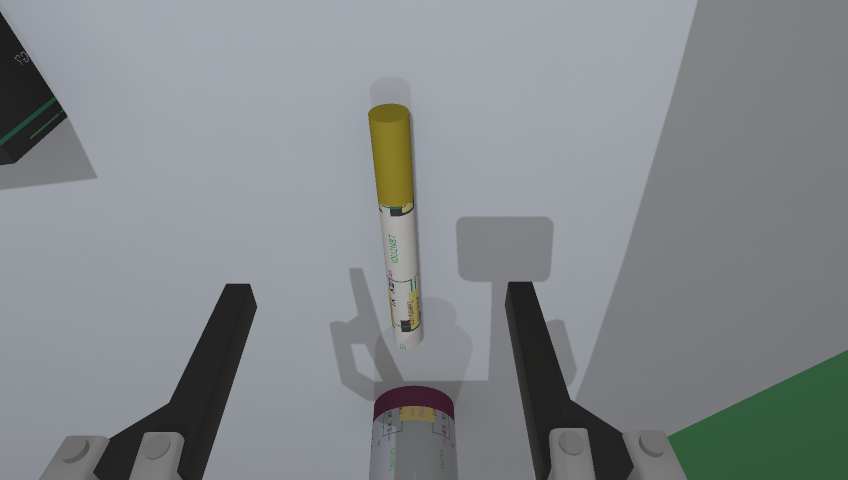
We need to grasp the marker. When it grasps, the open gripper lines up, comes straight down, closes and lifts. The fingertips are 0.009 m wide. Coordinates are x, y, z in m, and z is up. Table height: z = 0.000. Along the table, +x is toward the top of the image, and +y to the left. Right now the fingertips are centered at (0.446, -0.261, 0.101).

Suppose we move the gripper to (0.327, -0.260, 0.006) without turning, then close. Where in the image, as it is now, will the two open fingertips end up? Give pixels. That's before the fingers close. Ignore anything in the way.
(343, 315) and (460, 314)

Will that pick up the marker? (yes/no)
yes
